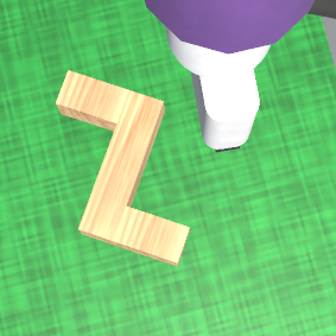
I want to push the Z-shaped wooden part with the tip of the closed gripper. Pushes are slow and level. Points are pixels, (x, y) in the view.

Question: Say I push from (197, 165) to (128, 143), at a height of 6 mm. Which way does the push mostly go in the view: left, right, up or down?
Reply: left

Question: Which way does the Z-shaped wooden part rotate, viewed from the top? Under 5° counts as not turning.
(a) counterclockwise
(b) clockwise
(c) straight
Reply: a
